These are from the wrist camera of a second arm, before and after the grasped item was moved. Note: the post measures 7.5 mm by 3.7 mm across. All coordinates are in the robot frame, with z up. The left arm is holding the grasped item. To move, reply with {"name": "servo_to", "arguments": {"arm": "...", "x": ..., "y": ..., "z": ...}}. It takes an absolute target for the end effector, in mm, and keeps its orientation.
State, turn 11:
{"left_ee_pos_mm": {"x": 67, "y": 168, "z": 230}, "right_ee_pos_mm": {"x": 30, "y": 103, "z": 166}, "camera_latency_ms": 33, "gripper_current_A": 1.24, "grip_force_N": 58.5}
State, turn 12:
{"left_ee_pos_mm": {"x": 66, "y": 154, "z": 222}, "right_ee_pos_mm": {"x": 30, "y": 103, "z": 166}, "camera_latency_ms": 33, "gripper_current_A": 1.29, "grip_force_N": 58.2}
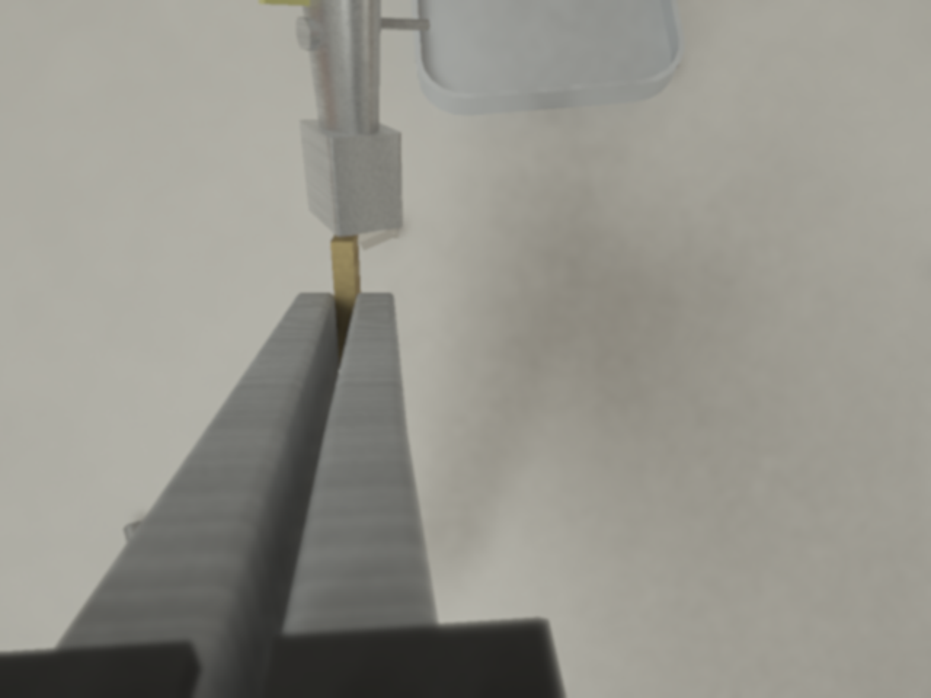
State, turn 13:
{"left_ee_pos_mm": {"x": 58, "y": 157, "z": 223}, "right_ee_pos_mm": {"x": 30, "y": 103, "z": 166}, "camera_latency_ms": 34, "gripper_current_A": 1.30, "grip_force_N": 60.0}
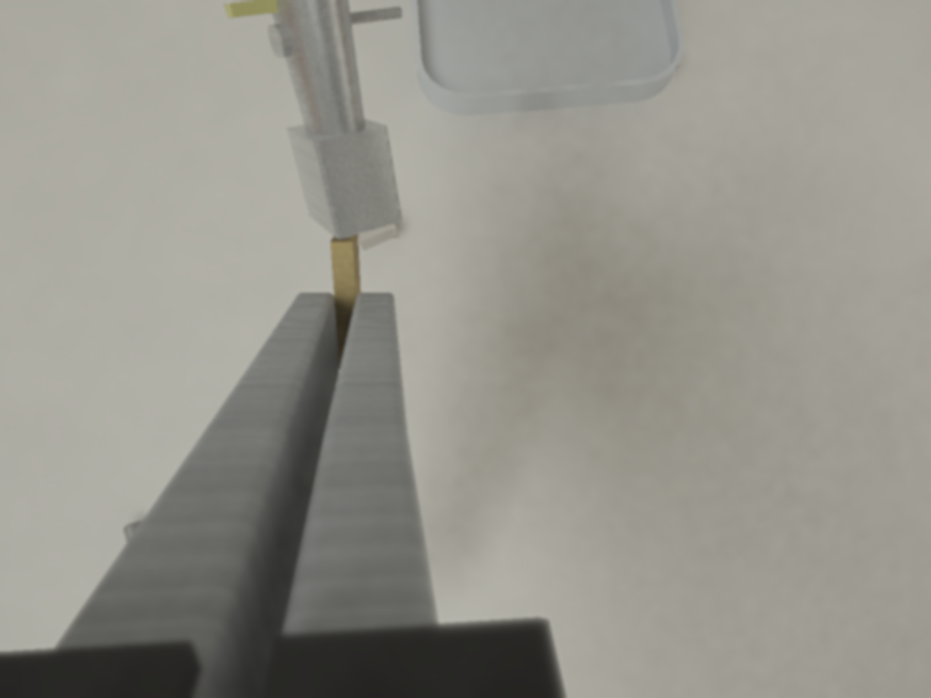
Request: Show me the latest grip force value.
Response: 60.0 N
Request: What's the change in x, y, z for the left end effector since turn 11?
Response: {"x": -9, "y": -11, "z": -7}
